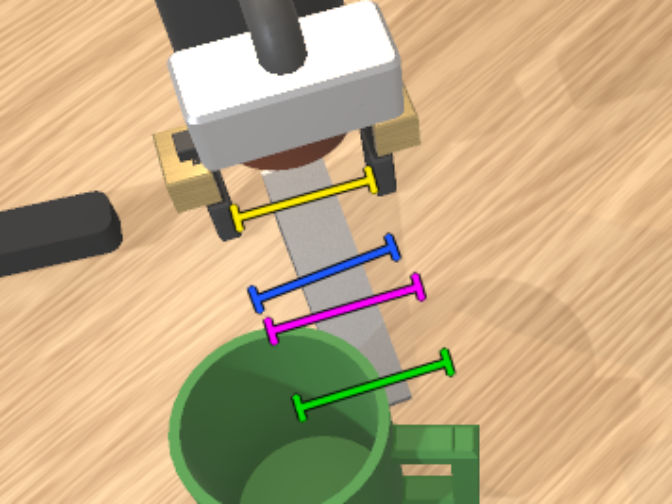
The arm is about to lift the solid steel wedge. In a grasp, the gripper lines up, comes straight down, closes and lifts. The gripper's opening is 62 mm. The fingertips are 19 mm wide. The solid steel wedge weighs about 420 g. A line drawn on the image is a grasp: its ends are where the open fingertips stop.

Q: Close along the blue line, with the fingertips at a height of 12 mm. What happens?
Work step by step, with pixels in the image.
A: Open fingertips: (255, 299) and (392, 247)
Way in: clear.
The fingers overlap it by 15 mm from their tips.
Width at the pads: 26 mm
Once gripped, the pads press on it head-on.
Weight: about 420 g
Center of mass: (326, 264), 3 mm horizontally from the middle of where it's gripped
The pads can hold that.
Answer: It's held firmly, and lifts cleanly.
